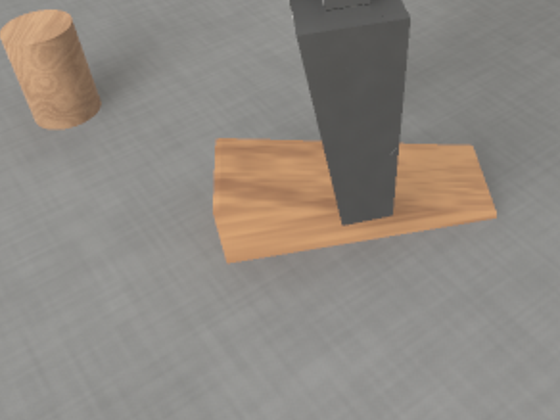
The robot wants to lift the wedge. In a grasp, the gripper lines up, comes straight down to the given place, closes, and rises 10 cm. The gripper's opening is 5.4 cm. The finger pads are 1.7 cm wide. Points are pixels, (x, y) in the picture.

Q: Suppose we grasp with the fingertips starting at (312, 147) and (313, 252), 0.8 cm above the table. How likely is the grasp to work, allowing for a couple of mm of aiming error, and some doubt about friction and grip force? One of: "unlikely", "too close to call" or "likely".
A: likely
